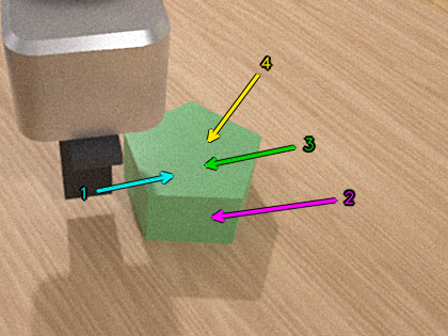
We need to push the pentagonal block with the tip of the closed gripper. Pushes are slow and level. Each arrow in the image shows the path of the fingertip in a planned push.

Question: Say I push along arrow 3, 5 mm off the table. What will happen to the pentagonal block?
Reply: It slides, and turns counterclockwise by about 15° (seen from above).
